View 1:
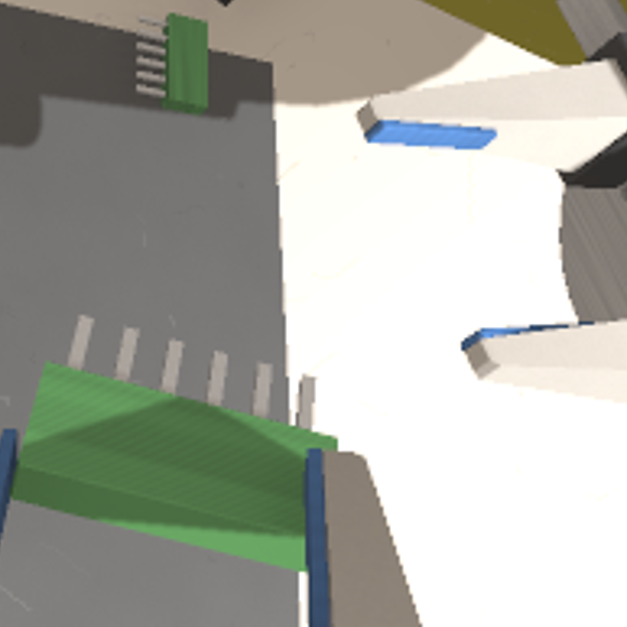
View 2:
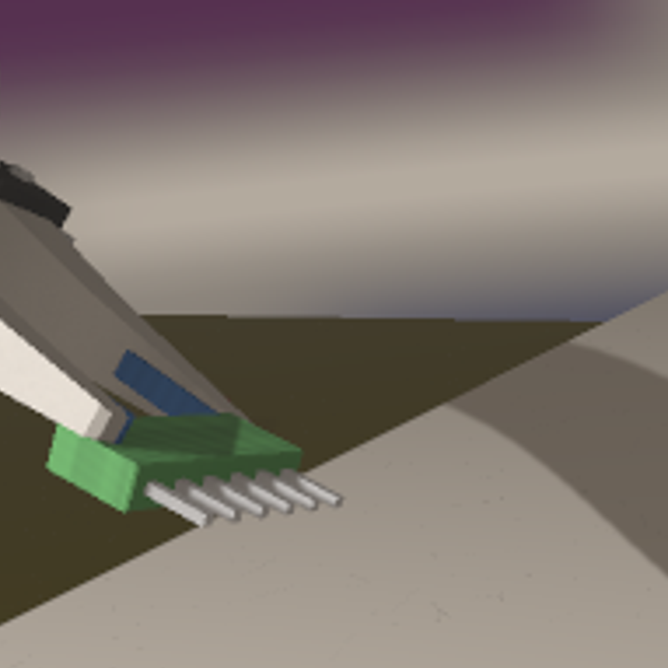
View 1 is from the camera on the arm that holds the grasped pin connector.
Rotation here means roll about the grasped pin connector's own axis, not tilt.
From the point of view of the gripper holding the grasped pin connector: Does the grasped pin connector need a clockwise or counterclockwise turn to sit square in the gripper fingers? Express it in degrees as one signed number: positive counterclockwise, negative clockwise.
12

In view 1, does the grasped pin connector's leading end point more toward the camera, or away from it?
Away

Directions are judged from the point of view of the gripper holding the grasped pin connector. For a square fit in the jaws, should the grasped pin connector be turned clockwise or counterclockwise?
Counterclockwise

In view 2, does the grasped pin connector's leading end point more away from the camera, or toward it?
Toward
